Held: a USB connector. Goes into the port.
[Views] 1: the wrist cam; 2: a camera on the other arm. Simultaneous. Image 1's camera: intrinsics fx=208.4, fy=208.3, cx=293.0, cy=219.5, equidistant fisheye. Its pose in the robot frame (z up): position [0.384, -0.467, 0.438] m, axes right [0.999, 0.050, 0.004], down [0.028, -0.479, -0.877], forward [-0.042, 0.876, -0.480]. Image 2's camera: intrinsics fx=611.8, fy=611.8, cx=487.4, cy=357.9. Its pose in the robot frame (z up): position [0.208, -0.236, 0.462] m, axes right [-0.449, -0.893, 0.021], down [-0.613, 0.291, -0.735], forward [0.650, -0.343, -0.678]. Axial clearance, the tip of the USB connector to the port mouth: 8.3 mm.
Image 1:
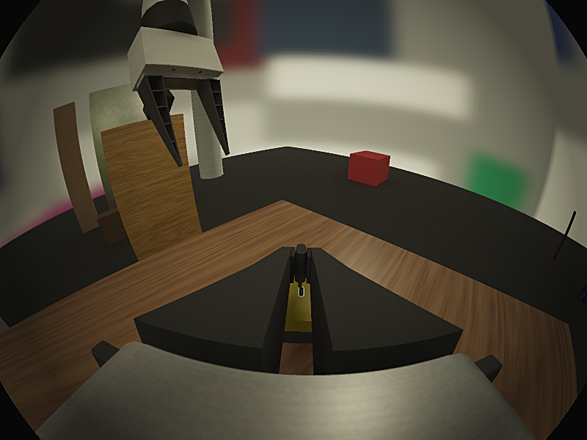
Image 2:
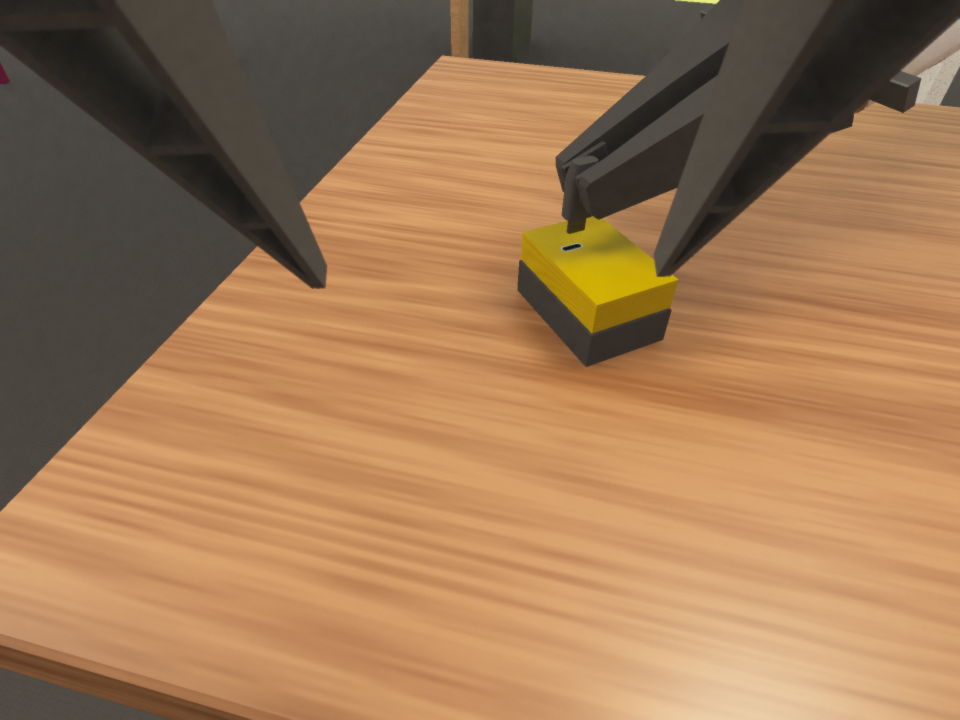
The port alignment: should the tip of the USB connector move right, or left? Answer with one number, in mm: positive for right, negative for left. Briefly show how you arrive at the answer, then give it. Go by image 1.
Lower end at [300, 283], port at [301, 291]
Gap along the axis ≈ 8.3 mm
Pushed straight in, it lands at [299, 291]
Its miss has a component of 1.6 px left
Scale that way ≈ 1.42 px/mm
Offset = 1.6 / 1.42 = 1.1 mm
Answer: 1.1

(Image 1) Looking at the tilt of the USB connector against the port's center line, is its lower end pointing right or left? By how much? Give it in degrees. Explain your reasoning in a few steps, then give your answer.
Lower end at [300, 283]
20 mm back along its center line: [300, 261]
If it were straight, that would be at [300, 261]
The difference has a component of 0.0 px left
At about 1.61 px/mm, that's 0.0 / 1.61 = 0.0 mm
Its top leans asin(0.0 / 20) = 0° that way
Answer: 0°

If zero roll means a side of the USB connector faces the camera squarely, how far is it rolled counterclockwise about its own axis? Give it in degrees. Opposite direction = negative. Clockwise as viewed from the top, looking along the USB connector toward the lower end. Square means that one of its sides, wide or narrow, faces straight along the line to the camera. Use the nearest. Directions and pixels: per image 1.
0
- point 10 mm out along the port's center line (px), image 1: [301, 281]
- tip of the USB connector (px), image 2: [575, 231]
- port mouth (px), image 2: [571, 247]
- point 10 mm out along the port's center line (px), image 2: [574, 225]
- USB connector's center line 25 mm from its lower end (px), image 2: [583, 172]
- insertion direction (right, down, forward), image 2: [-0.02, 0.73, 0.68]
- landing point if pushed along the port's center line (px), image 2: [573, 248]
